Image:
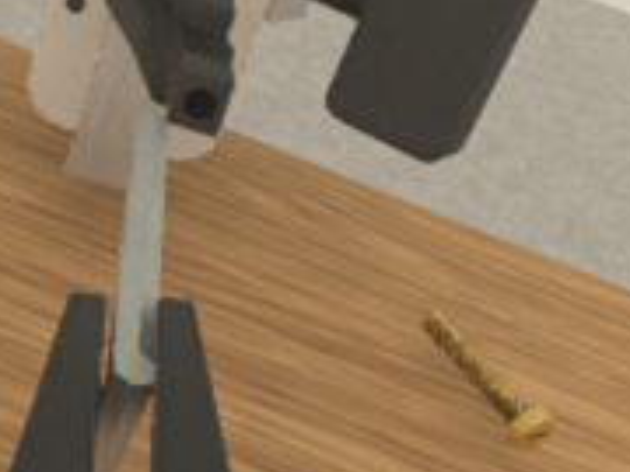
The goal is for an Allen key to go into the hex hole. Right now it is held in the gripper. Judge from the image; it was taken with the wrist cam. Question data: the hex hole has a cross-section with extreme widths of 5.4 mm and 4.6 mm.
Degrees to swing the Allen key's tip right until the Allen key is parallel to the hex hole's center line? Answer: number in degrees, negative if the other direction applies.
-2

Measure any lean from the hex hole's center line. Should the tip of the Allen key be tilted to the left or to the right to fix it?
The tip should be tilted to the left.

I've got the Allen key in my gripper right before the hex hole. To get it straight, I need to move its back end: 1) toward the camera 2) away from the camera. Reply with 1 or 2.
1

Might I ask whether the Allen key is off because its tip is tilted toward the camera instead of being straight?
Yes

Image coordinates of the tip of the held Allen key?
(150, 125)

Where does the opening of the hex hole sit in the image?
(200, 104)

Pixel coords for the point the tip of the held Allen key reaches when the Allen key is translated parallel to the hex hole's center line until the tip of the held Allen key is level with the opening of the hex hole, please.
(151, 117)

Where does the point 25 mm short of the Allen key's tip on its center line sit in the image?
(142, 220)

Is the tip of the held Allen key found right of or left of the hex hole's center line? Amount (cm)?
0.71 cm left

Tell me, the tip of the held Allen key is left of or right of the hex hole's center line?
left

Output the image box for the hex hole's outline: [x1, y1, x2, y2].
[182, 87, 217, 120]

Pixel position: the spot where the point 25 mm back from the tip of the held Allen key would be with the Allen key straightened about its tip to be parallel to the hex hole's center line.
(147, 203)

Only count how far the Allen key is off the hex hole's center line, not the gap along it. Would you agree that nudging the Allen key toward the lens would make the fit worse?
No
